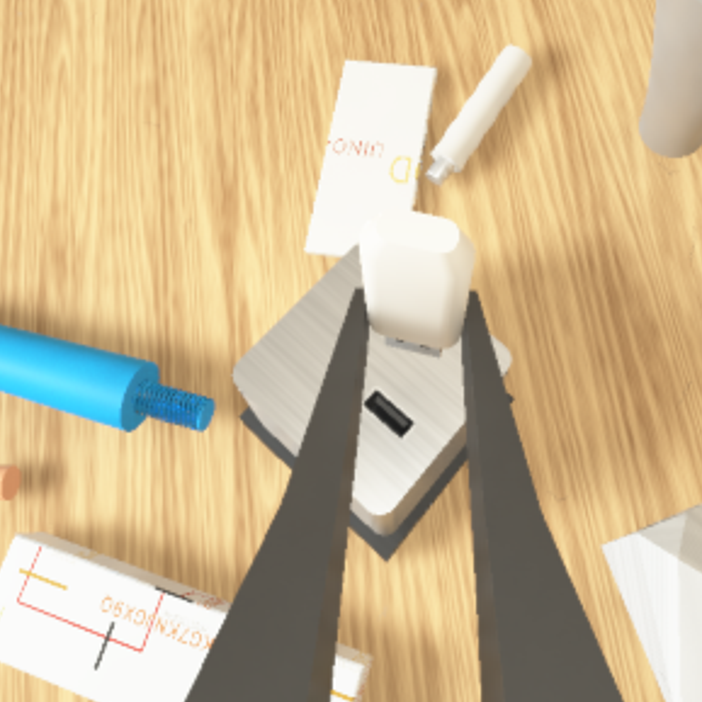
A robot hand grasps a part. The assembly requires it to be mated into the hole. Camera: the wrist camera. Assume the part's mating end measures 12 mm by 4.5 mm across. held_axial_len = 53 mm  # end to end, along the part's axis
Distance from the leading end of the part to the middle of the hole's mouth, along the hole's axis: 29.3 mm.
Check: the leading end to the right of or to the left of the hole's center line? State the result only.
Right
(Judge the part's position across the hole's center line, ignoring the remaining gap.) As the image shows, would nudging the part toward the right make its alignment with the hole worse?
Yes
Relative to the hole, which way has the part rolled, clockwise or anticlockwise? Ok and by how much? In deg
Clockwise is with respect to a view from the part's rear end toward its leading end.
27.1° anticlockwise
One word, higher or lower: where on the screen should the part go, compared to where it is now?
lower
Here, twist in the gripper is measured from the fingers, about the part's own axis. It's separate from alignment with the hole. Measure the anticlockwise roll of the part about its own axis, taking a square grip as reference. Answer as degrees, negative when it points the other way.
-12.5
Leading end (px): [414, 342]
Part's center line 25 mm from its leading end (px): [415, 298]
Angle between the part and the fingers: 53.3°
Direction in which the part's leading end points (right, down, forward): [-0.01, 0.50, 0.87]
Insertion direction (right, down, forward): [-0.01, 0.50, 0.87]
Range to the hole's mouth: 19.9 cm
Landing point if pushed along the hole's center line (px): [413, 381]
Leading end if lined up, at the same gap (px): [385, 378]
